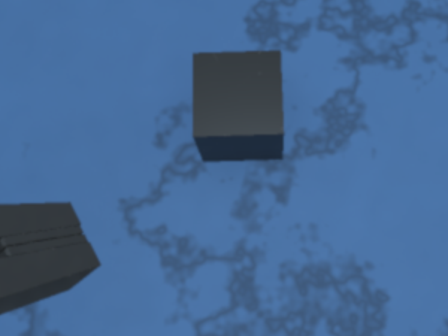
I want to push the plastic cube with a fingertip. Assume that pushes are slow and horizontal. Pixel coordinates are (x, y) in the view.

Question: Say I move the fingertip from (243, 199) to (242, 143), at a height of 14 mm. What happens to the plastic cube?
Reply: It slides along with almost no turn.
